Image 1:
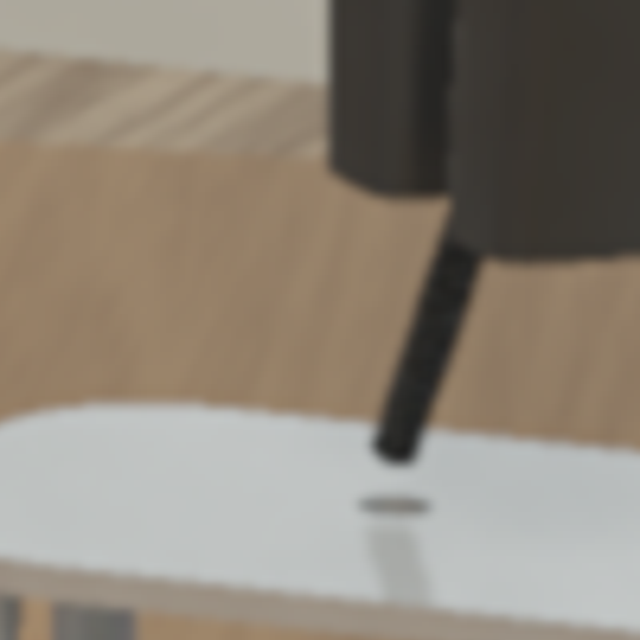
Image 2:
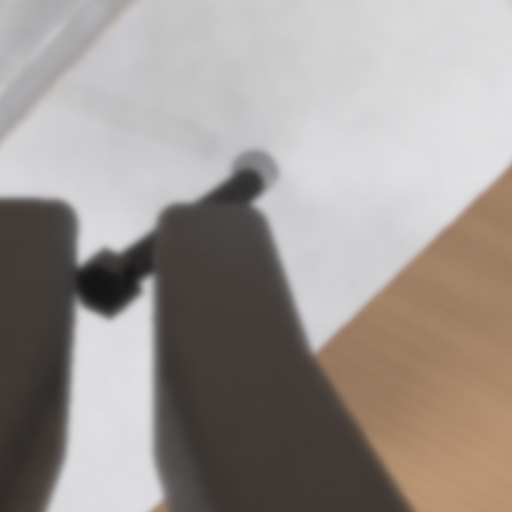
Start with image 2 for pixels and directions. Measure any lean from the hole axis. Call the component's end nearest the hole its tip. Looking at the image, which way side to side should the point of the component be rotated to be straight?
Left
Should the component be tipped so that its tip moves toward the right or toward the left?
Its tip should move toward the left.
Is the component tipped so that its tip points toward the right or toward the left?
Its tip points toward the right.
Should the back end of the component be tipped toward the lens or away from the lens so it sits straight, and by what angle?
Away from the lens, 5.7°
